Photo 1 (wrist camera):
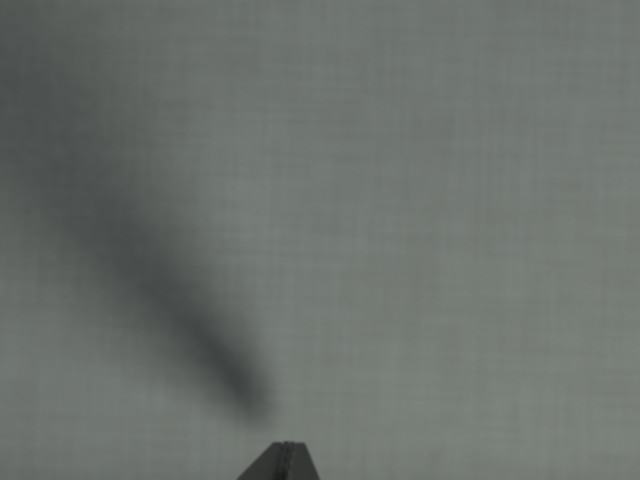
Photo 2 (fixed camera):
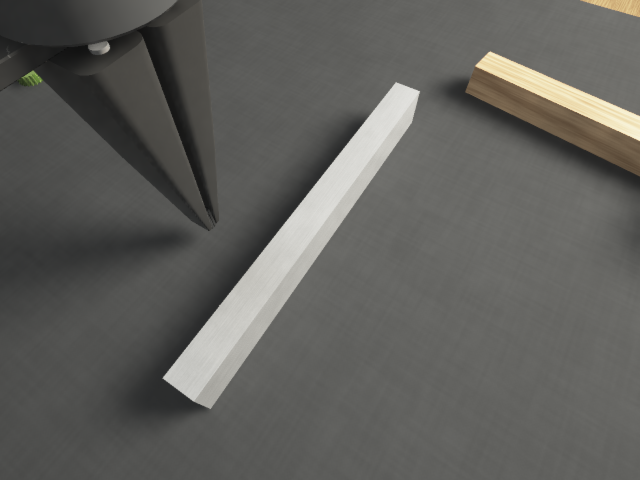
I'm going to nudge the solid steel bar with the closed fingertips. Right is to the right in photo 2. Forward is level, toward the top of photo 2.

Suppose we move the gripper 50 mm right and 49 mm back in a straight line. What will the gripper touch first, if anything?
The solid steel bar
